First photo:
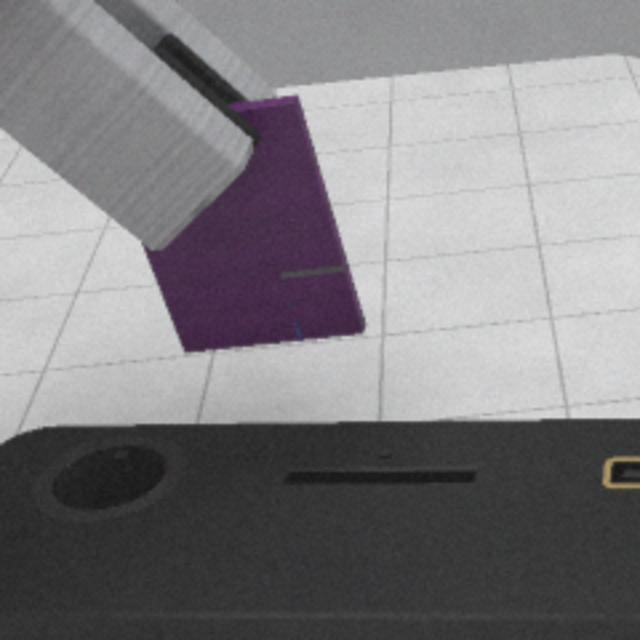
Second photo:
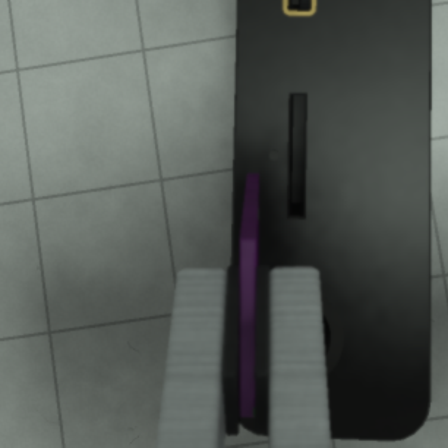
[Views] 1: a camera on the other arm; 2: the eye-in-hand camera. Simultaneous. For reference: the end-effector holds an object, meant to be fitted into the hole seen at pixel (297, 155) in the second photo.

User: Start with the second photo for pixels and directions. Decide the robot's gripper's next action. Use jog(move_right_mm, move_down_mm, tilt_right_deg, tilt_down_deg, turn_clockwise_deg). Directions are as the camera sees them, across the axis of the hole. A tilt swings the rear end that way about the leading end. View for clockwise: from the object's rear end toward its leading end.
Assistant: jog(7.5, -12.5, -5, -5, 1)
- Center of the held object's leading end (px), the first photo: (275, 340)
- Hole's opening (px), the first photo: (378, 475)
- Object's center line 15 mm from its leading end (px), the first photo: (240, 239)
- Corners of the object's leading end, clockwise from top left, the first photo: (189, 345), (366, 325), (364, 335), (184, 354)
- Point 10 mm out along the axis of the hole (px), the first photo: (367, 409)
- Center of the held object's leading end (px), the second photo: (252, 238)
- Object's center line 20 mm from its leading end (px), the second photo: (249, 288)
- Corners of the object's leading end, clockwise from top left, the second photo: (247, 173), (258, 173), (258, 304), (246, 304)
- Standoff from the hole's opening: 16.1 mm
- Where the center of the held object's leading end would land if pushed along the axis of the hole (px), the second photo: (260, 217)
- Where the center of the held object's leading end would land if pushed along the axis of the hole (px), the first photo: (296, 444)
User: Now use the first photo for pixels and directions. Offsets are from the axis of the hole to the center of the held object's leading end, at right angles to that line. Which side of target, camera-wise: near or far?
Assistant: Far.
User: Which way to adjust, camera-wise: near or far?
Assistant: Near.
